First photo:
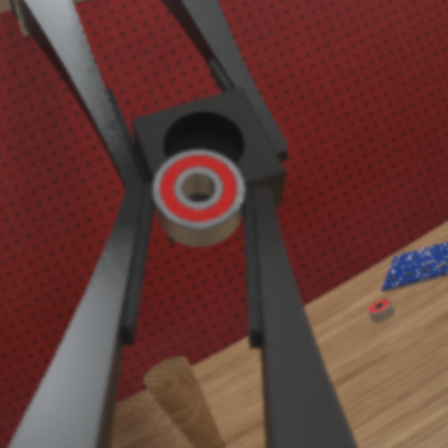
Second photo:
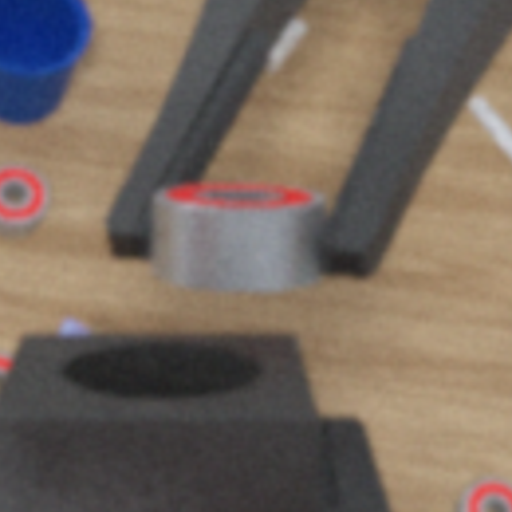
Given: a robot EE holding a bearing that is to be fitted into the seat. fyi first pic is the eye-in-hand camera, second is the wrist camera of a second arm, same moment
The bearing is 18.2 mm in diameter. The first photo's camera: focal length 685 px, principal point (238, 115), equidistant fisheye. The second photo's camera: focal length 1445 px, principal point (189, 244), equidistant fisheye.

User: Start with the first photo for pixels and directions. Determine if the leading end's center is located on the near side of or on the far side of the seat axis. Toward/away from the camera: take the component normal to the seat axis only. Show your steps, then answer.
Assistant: The first photo: leading end at (199, 207), seat at (203, 143)
The second photo: leading end at (238, 273), seat at (161, 369)
Let g be the gap along the axis, d the offset away from the first photo's camera, and s the offset to the right in the first photo
s ≈ -1.2 mm
In the first photo it looks -13.3 mm out along the axis: 0.57 g + 0.82 d + 0.01 s = -13.3
In the second photo it looks 10.0 mm out along the axis: 0.96 g - 0.26 d + 0.1 s = 10.0
Solving: g = 5.2 mm, d = -19.8 mm
Answer: near side
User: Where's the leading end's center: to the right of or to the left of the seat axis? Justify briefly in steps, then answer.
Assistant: Leading end at (199, 207), seat at (203, 143)
Gap along the axis ≈ 5.2 mm
Pushed straight in, it lands at (199, 218)
Its miss has a component of 5.4 px left
Scale that way ≈ 4.48 px/mm
Offset = 5.4 / 4.48 = 1.2 mm
Answer: left
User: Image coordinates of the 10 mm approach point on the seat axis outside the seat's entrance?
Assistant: (203, 117)
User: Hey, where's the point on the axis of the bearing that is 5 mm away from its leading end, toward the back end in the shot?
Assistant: (198, 195)
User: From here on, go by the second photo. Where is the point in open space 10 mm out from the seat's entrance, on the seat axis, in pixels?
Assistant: (161, 265)
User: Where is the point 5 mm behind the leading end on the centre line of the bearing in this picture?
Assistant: (239, 226)
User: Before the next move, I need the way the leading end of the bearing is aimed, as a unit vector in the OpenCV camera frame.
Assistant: [-0.01, 0.98, 0.18]
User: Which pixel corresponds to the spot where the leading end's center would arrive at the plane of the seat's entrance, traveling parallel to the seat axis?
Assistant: (238, 320)
